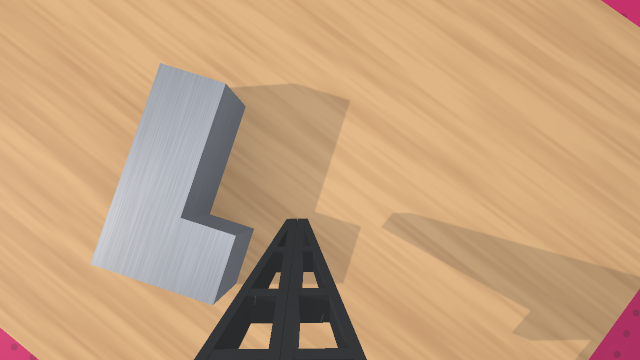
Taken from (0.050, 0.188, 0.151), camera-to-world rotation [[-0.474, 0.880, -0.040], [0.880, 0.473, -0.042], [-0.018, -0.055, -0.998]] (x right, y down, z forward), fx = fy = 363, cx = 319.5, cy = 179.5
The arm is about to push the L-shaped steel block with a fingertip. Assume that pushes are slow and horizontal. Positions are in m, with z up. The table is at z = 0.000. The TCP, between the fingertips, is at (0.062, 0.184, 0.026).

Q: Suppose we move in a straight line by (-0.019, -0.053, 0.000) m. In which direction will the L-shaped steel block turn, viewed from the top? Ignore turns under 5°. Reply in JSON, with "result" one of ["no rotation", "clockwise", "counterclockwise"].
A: {"result": "counterclockwise"}
